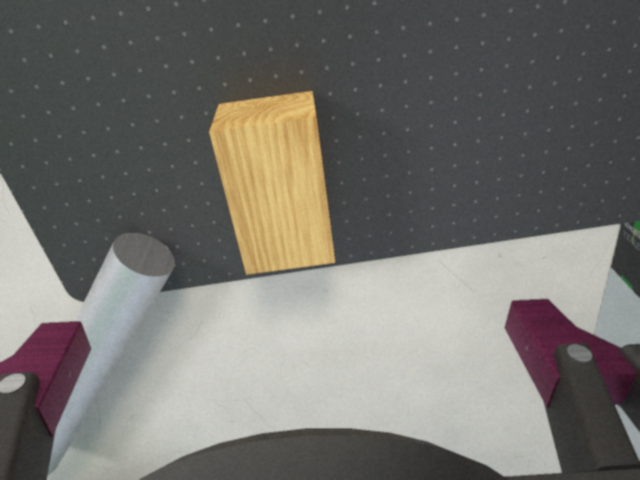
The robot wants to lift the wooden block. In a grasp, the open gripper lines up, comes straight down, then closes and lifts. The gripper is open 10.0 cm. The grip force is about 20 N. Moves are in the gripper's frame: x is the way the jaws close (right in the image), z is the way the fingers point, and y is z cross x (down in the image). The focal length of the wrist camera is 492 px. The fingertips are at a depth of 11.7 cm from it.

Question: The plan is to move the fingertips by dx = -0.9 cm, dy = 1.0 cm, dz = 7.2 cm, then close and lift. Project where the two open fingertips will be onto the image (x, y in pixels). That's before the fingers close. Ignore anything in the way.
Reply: (135, 217) and (406, 206)

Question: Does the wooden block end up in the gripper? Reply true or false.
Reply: false

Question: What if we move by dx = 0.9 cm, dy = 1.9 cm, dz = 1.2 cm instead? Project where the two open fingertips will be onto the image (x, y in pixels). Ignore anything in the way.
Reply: (152, 353) and (508, 335)

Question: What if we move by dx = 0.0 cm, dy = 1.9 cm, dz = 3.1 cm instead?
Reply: (137, 308) and (458, 293)
